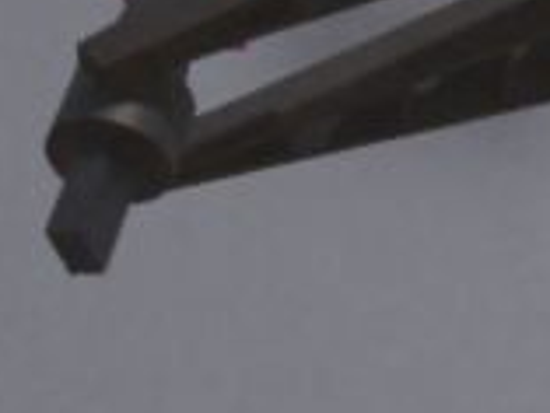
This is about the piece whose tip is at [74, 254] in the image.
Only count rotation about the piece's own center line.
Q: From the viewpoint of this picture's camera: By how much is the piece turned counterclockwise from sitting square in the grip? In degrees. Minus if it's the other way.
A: 16
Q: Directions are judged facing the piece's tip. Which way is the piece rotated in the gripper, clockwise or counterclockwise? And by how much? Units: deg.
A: 16 deg counterclockwise
